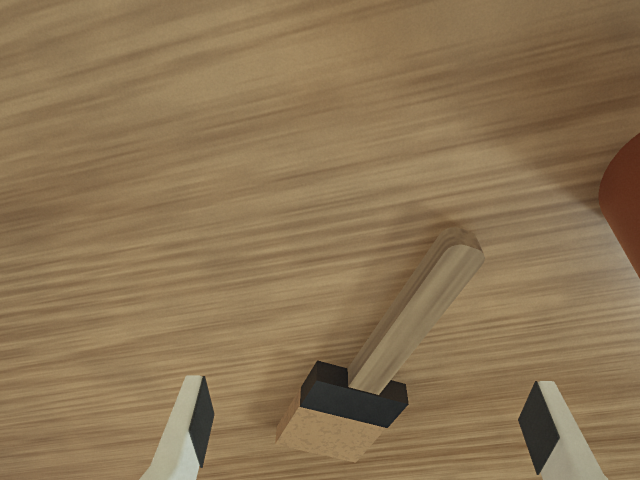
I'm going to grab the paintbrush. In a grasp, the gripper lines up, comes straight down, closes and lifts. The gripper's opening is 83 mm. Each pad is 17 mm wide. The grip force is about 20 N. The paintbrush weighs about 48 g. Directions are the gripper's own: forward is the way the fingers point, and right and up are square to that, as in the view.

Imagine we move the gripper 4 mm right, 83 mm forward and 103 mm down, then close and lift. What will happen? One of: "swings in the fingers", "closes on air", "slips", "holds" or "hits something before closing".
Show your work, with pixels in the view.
Open fingertips: (278, 374) and (433, 376)
Their height above the table: 7 mm
Way in: clear.
The fingers overlap it by 6 mm from their tips.
Width at the pads: 44 mm
Once gripped, the pads press on it about 15° from head-on.
Weight: about 48 g
Center of mass: (360, 384), 9 mm horizontally from the middle of where it's gripped
The pads can hold that.
Answer: holds

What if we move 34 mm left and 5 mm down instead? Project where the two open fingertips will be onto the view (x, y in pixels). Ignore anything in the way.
(89, 404) and (394, 409)

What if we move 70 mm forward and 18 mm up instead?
(243, 196) and (475, 198)

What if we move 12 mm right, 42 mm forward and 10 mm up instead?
(268, 264) and (527, 267)
